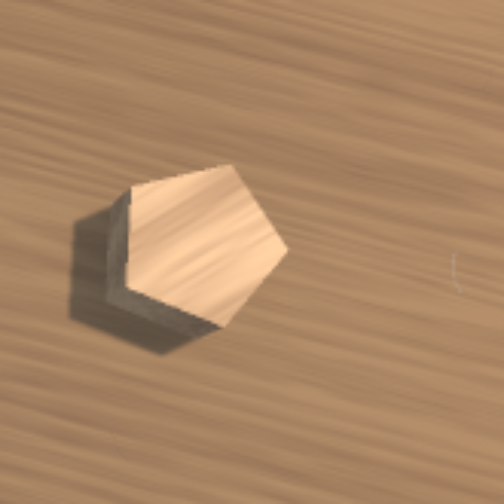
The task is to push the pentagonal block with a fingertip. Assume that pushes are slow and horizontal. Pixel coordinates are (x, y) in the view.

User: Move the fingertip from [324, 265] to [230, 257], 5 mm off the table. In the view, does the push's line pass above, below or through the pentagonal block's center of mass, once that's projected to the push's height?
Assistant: Through it

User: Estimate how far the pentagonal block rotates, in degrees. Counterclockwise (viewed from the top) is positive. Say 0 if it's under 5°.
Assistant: 0
